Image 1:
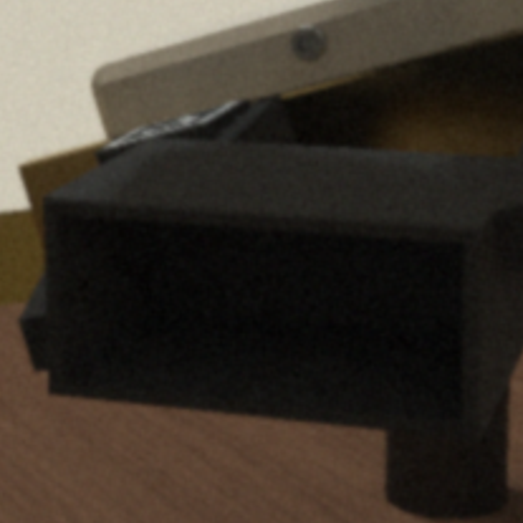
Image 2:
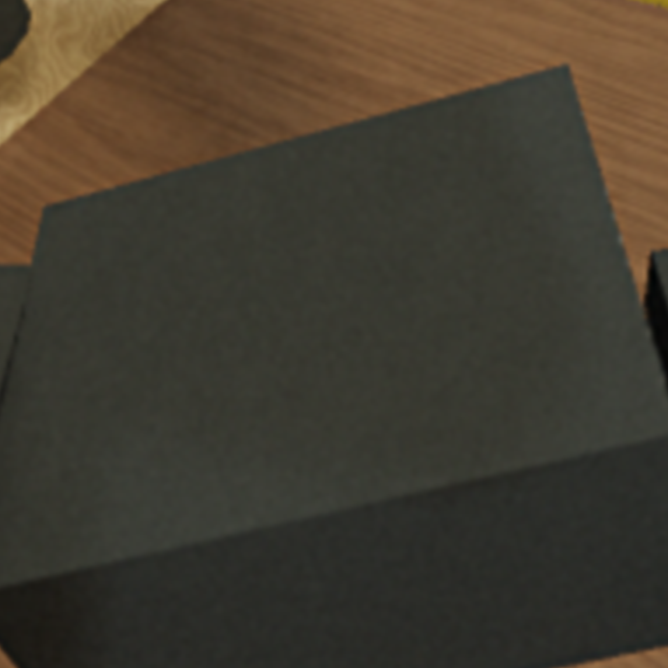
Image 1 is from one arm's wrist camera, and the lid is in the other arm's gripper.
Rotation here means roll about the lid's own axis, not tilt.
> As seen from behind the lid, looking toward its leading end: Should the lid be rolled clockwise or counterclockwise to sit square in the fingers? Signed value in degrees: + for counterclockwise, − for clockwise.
-17

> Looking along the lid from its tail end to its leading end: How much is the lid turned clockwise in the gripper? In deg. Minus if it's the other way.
-17

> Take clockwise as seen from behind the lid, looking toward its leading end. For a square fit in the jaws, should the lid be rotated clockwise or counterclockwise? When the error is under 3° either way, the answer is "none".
clockwise
